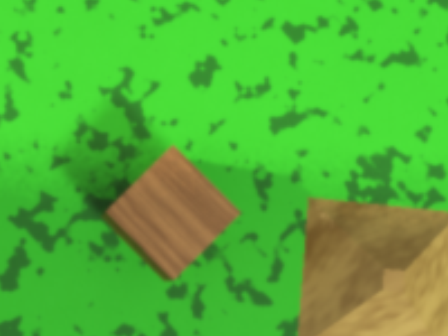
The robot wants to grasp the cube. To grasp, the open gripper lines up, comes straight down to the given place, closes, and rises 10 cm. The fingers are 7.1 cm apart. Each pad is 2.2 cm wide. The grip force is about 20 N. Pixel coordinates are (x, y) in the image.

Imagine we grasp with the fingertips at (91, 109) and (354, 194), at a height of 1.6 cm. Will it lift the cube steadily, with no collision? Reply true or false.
false
